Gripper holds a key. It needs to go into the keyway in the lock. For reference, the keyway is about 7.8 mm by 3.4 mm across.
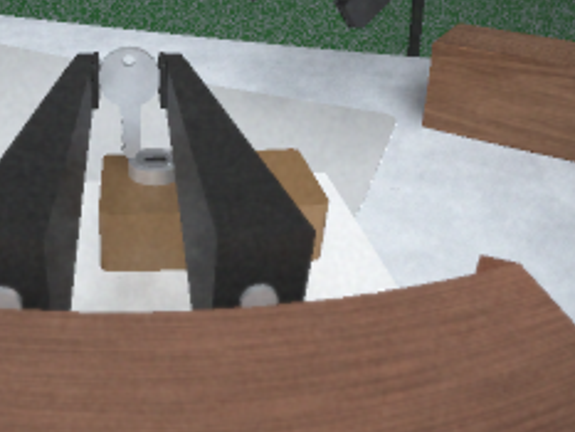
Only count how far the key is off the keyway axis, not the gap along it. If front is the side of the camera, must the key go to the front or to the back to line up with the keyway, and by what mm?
To the back, 4 mm.
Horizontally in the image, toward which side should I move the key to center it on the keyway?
The right.
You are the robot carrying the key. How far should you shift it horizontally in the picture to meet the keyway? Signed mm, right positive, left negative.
+8 mm
